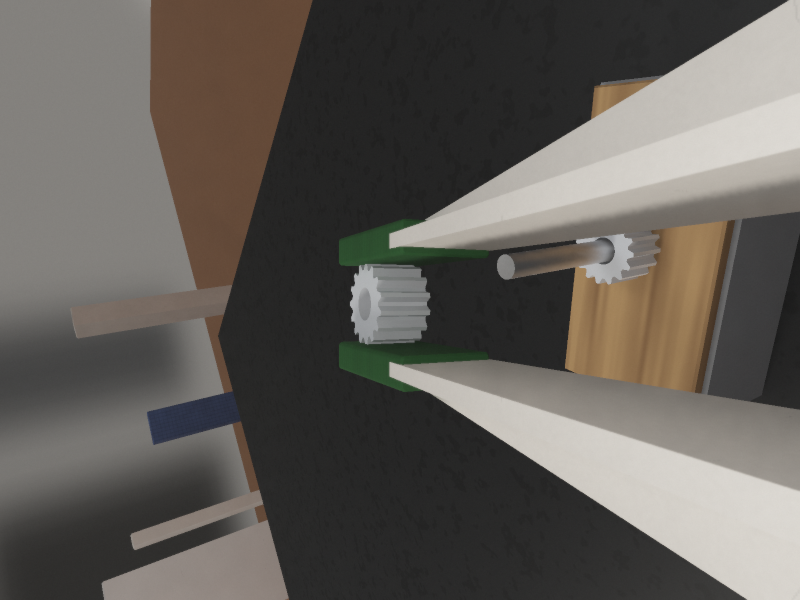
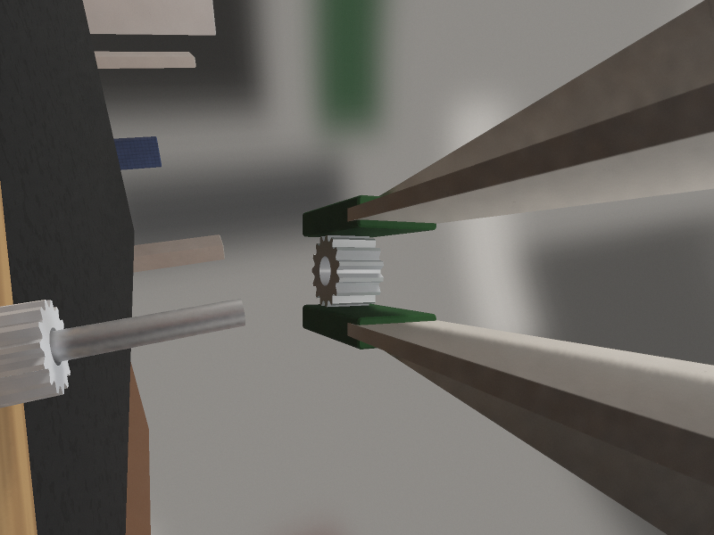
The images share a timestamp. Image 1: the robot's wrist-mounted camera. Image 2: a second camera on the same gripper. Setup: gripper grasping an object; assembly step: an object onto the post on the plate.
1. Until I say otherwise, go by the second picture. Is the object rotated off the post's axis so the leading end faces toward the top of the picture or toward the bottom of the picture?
Up

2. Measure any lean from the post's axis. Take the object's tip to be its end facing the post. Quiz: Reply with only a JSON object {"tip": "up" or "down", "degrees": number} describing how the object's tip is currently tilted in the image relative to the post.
{"tip": "up", "degrees": 8}

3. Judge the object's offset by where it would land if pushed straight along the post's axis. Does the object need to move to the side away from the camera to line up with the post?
No

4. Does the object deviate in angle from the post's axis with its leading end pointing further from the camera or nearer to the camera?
Nearer
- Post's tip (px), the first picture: [505, 267]
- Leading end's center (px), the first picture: [411, 303]
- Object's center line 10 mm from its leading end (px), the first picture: [379, 303]
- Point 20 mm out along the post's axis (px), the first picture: [451, 275]
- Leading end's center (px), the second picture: [324, 271]
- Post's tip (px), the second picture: [242, 312]
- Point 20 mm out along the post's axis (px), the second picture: [314, 298]
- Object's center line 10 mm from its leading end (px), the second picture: [354, 270]
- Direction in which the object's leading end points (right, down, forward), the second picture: [-0.91, 0.01, -0.42]
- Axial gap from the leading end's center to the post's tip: 2.74 cm
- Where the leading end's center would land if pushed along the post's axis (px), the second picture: [234, 285]
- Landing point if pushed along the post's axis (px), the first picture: [484, 289]
